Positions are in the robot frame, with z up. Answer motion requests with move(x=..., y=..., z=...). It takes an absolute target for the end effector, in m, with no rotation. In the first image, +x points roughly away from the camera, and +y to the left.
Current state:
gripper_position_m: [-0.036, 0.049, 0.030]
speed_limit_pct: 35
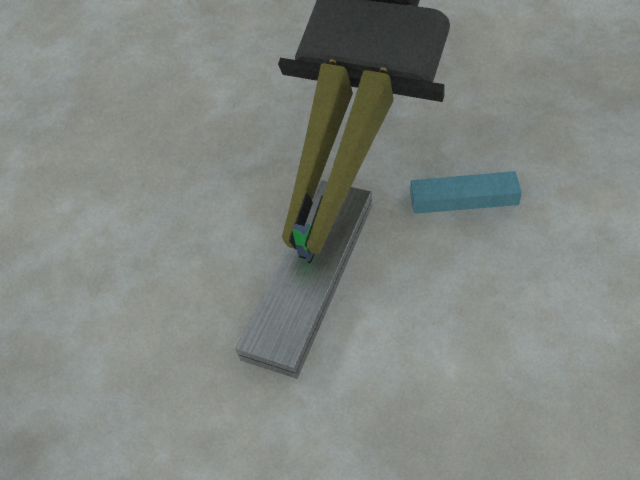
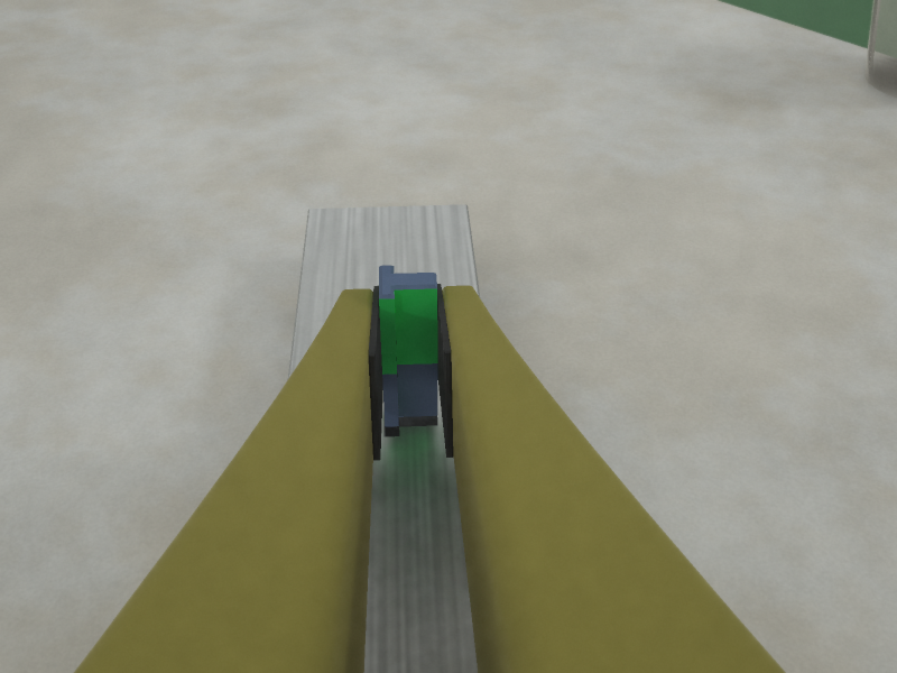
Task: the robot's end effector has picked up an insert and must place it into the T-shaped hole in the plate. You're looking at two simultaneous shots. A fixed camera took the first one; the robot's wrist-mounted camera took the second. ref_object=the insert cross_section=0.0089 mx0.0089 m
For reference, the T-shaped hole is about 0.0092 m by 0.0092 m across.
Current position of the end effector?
[-0.036, 0.049, 0.030]
